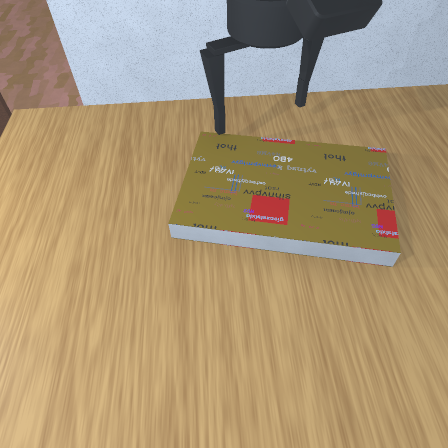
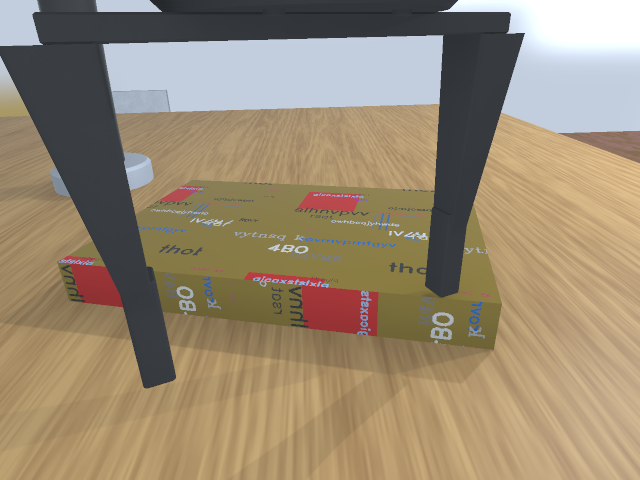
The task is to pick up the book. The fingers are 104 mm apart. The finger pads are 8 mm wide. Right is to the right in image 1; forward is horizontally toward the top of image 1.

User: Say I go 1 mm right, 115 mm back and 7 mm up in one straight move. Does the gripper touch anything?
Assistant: No
